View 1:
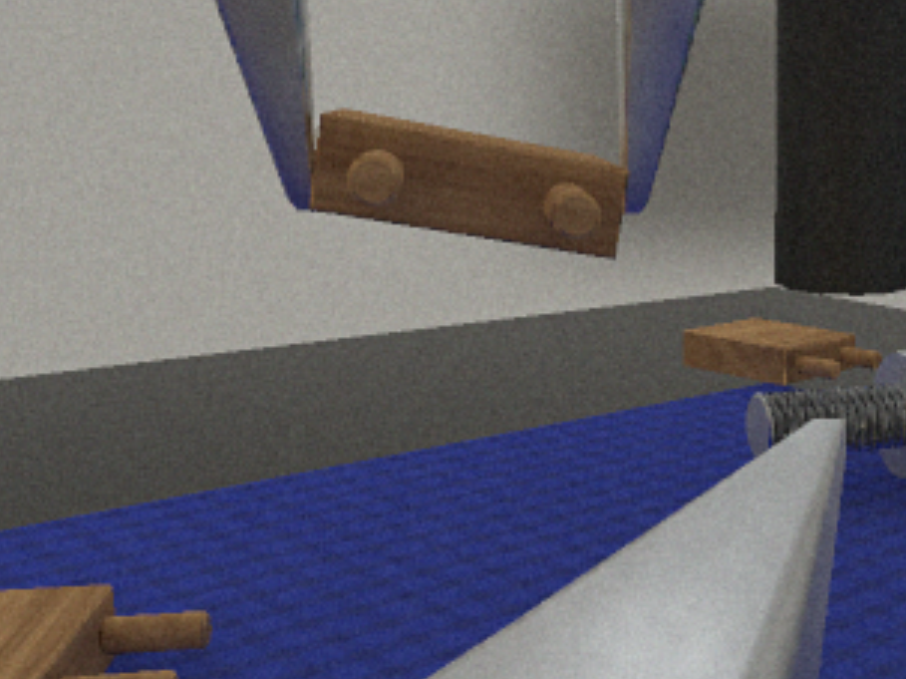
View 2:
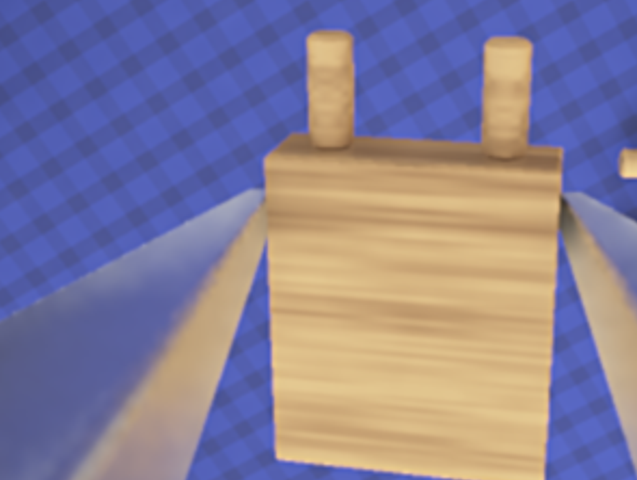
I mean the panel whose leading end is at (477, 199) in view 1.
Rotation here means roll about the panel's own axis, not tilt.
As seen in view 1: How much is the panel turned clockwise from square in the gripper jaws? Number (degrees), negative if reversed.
9

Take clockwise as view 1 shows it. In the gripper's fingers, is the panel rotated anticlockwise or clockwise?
Clockwise
